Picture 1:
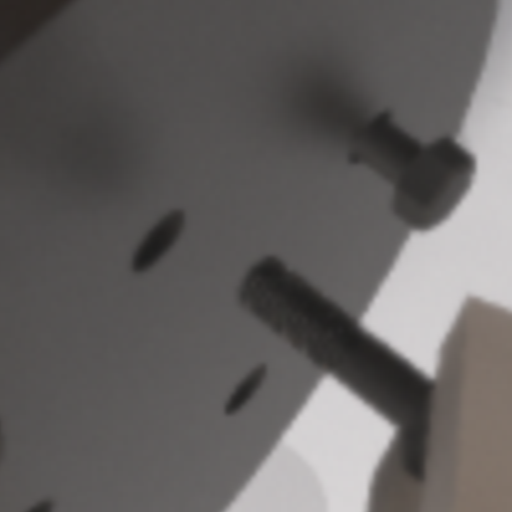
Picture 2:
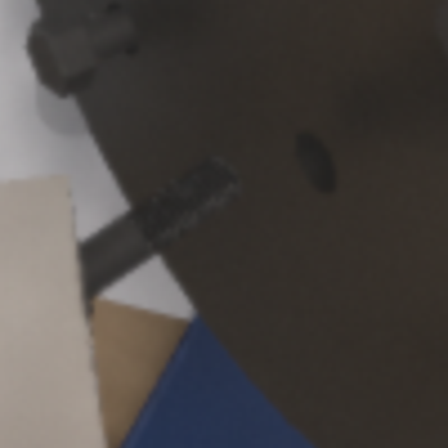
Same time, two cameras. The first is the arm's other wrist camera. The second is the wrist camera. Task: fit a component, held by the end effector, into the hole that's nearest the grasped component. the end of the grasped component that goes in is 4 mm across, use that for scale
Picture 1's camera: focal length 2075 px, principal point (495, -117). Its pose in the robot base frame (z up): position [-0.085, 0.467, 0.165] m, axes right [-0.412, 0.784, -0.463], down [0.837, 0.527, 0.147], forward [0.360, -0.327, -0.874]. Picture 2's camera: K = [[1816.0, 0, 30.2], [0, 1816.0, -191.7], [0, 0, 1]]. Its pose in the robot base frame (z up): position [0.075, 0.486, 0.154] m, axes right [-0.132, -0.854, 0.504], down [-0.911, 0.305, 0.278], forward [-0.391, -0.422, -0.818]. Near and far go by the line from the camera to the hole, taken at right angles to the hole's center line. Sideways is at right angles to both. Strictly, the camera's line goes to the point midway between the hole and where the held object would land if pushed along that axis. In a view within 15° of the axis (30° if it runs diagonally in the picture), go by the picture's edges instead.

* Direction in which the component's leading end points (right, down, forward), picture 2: [0.78, -0.40, 0.48]
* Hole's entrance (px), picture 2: (315, 162)
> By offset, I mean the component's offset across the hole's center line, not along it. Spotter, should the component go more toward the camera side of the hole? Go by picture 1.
Yes
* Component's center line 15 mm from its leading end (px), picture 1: (424, 411)
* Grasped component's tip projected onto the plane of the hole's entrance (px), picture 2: (288, 144)
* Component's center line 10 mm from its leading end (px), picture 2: (125, 243)
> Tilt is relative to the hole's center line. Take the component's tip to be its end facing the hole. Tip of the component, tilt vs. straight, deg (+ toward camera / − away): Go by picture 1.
-7.6°
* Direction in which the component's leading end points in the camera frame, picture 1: [-0.76, -0.47, 0.45]
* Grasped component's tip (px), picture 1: (256, 279)
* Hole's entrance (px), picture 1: (158, 241)
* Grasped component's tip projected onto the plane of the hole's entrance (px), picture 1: (188, 225)
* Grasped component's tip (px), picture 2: (224, 175)
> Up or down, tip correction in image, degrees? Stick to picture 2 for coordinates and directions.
Down 7.4°
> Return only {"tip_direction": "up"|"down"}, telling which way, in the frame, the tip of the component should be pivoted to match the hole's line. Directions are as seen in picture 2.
{"tip_direction": "down"}
